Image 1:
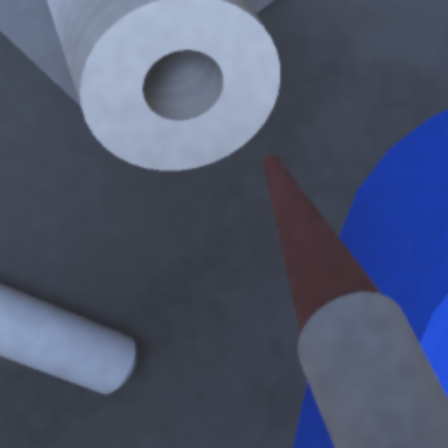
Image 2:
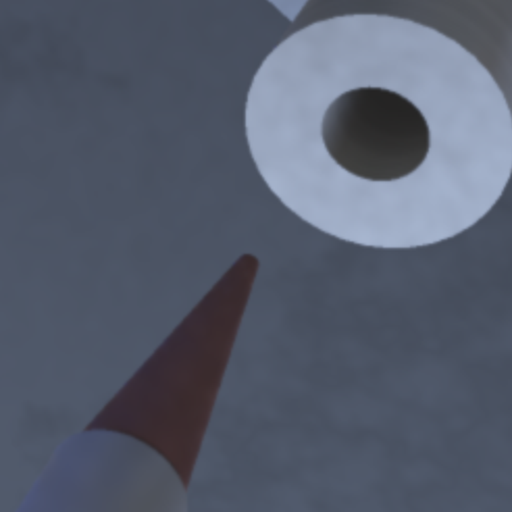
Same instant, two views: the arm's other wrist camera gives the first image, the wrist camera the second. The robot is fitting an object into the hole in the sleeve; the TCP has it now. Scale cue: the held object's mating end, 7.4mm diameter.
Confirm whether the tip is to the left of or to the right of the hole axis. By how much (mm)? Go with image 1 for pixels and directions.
Right, 4.2 mm
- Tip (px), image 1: [270, 161]
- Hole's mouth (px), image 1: [183, 85]
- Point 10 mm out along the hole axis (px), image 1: [205, 131]
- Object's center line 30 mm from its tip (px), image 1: [363, 362]
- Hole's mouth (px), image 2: [374, 134]
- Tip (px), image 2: [248, 262]
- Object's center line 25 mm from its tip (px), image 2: [128, 469]
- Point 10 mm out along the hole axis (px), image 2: [339, 197]
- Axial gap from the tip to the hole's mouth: 18.2 mm
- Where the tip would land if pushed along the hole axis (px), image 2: [321, 144]
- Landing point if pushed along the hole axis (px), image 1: [225, 75]
